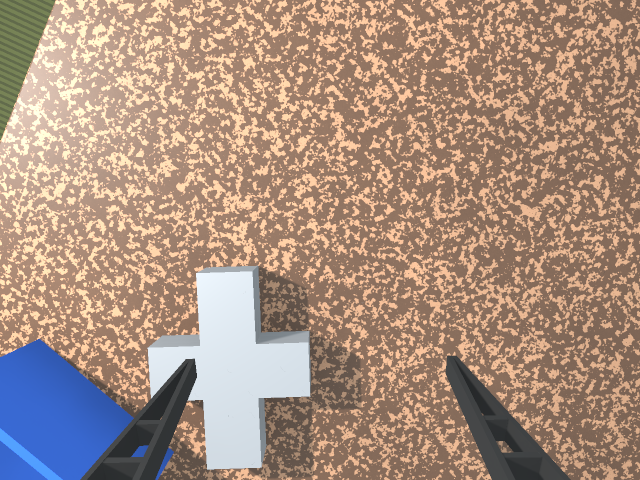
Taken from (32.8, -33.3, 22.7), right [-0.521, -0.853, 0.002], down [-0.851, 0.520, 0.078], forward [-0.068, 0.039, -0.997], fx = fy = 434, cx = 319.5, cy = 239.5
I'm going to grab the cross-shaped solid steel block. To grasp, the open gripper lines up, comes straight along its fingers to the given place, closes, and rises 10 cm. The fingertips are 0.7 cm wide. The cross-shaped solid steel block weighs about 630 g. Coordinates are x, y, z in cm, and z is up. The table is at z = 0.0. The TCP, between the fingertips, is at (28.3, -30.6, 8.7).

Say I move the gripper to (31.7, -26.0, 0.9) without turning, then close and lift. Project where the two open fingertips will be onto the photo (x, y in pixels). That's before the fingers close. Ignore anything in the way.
(127, 300) and (290, 298)

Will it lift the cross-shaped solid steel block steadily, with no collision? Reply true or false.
false
